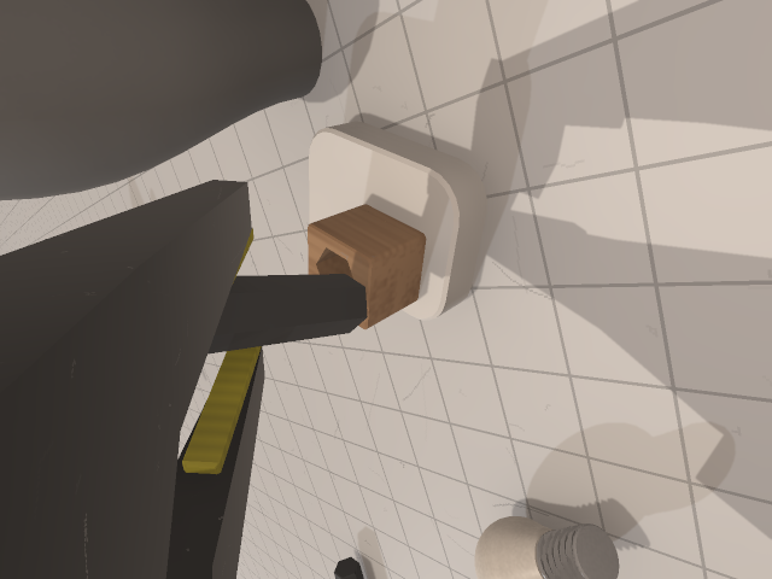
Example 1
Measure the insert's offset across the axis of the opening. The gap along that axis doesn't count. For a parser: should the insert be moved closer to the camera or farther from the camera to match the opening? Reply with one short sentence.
It should be moved farther from the camera.
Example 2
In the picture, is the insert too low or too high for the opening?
It's too low in the picture.
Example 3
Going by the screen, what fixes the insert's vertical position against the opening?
Bring it higher
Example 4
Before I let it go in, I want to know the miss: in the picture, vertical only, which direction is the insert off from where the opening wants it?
Down
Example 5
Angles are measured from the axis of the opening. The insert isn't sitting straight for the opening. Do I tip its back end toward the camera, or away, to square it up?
Away
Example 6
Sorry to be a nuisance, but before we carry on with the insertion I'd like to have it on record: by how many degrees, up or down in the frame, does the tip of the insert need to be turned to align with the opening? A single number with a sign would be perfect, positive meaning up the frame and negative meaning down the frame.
+16°
